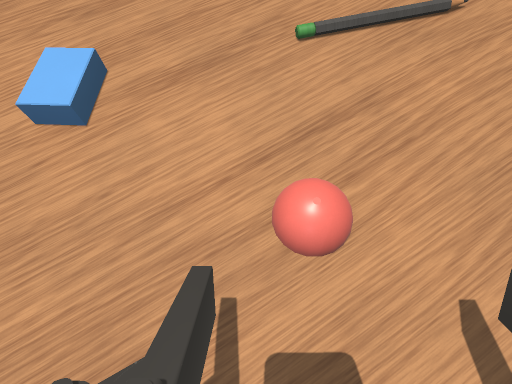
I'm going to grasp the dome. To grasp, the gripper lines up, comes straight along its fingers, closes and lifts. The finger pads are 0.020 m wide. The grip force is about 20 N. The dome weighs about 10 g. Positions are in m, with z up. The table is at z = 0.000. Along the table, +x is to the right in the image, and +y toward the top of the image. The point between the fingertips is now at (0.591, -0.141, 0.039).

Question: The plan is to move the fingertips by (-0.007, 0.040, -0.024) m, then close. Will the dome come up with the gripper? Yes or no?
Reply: No

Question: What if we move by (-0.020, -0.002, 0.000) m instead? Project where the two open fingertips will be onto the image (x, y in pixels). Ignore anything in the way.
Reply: (154, 299) and (443, 302)

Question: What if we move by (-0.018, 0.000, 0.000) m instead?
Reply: (160, 292) and (447, 294)
